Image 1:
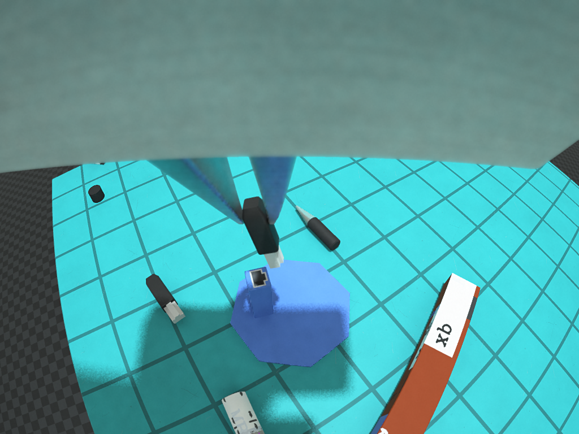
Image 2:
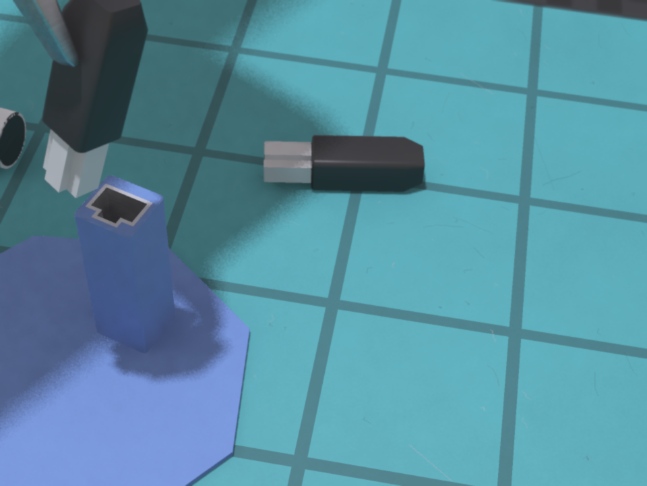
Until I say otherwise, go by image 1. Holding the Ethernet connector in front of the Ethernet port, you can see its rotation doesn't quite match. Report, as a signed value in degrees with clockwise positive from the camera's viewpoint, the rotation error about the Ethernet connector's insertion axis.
+15.5 degrees

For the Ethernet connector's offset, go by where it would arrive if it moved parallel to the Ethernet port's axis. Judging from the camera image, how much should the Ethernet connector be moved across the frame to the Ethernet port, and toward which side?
13 mm toward the left

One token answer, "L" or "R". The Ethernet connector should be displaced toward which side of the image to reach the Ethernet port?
L

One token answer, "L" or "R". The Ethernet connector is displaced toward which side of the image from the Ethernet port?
R

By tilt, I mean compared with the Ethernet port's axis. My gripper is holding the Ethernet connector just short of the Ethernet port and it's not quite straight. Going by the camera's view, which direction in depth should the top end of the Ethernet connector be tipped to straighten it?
Toward the camera

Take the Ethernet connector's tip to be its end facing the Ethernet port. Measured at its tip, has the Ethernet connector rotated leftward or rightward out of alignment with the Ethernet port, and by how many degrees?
Rightward, 13.5°

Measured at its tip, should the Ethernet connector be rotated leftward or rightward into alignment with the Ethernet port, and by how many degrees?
Leftward, 13.5°

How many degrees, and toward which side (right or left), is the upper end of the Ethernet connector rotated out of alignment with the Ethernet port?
13.5° to the left
